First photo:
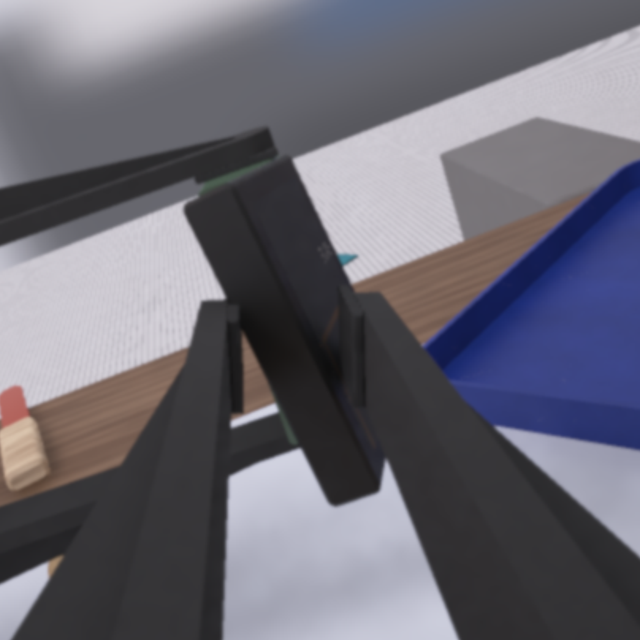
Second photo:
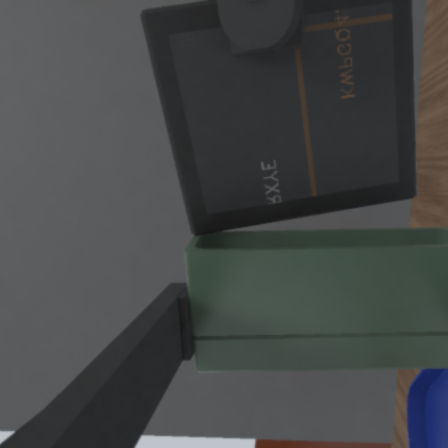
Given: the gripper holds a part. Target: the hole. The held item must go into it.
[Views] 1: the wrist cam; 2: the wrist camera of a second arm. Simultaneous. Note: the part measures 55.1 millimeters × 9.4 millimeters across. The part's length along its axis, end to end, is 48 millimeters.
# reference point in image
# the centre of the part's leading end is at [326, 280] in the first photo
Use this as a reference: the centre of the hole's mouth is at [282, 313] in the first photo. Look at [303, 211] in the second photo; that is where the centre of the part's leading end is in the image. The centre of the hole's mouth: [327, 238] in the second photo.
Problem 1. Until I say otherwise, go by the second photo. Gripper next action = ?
Tilt the part's tail end 6 degrees to the right and 9 degrees further from the camera, pivoting on its leading end. Roll it 8 degrees clockwise, as seen from its tail end. Shift the part 5.6 mm to the right and 11.4 mm nearer to the camera. Then push it straight in.

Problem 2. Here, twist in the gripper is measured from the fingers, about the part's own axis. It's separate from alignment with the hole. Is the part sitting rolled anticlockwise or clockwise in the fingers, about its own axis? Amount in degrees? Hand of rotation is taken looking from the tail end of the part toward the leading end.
Anticlockwise, 24 degrees
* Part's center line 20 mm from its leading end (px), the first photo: [311, 305]
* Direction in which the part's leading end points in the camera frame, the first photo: [0.23, -0.25, 0.94]
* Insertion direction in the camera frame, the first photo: [0.05, -0.30, 0.95]
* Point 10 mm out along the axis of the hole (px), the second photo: [327, 194]
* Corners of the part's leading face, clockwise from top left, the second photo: [194, 223], [404, 188], [414, 198], [194, 236]
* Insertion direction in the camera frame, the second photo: [0.02, 0.94, 0.34]
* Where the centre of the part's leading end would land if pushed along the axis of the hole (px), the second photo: [303, 226]
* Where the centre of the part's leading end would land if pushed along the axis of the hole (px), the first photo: [325, 275]

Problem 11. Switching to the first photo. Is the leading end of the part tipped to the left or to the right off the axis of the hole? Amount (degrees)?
Right, 10 degrees

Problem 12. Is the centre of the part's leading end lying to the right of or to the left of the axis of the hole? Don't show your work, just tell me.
Right

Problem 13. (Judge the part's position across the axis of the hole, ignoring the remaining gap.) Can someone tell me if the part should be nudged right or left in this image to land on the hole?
It should be nudged left.
